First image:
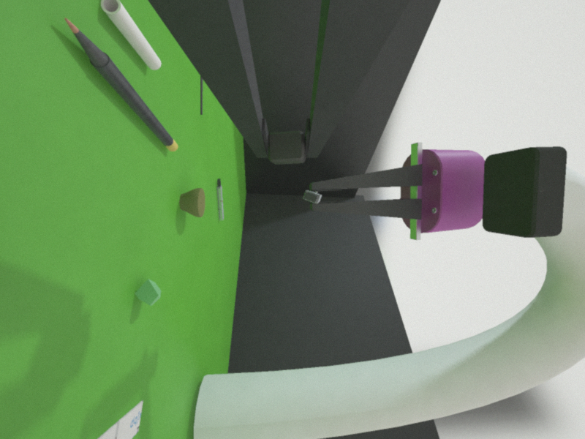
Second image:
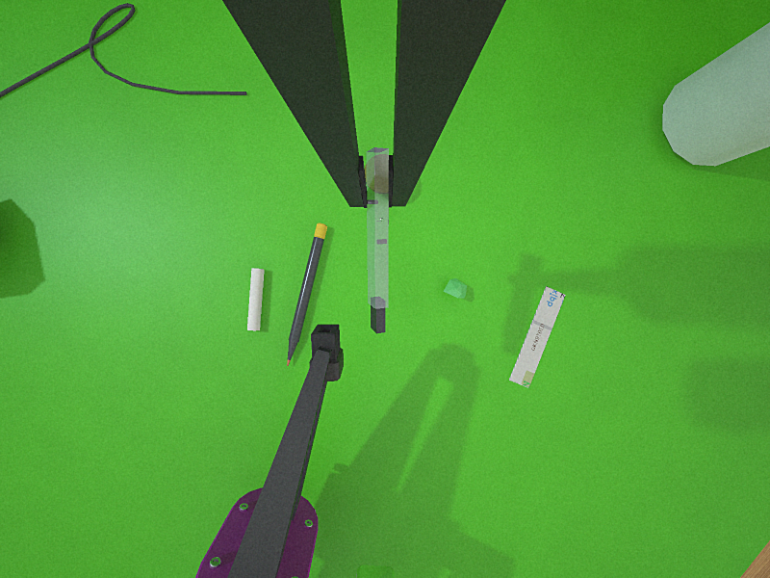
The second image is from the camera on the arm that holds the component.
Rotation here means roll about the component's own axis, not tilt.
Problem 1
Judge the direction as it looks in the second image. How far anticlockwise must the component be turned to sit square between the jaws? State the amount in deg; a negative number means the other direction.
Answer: -22
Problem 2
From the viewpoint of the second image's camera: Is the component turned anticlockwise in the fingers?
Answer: yes
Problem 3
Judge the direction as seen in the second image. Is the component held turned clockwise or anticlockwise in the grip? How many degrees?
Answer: anticlockwise, 22°
